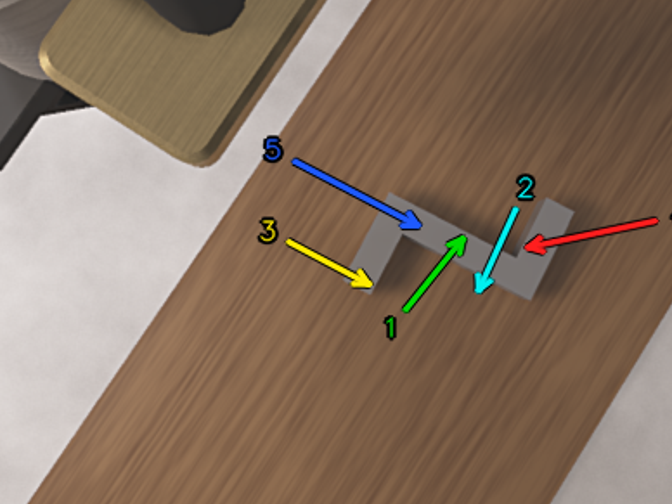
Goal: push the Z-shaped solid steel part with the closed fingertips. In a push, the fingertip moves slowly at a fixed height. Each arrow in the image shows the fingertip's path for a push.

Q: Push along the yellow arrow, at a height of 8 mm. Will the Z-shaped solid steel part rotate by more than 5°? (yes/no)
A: yes
